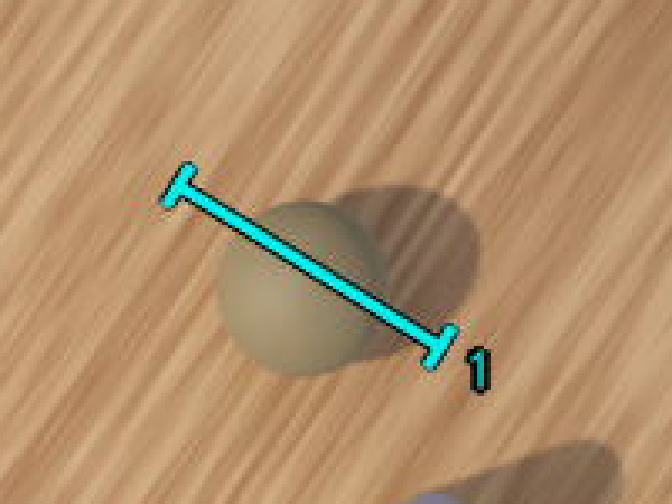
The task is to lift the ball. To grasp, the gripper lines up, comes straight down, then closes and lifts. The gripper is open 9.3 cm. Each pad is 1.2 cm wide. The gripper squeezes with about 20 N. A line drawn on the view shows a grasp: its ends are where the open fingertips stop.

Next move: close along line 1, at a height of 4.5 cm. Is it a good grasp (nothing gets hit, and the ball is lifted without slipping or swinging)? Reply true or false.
false
